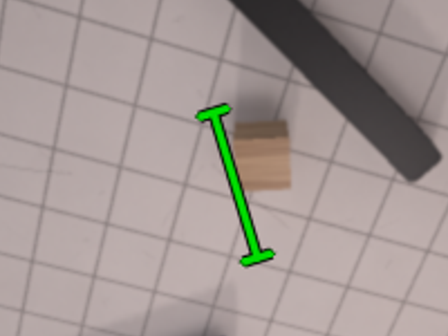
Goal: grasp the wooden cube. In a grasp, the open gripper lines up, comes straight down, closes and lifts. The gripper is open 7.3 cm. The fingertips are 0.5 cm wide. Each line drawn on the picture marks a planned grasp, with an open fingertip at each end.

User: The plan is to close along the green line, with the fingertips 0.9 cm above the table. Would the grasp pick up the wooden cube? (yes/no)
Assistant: no
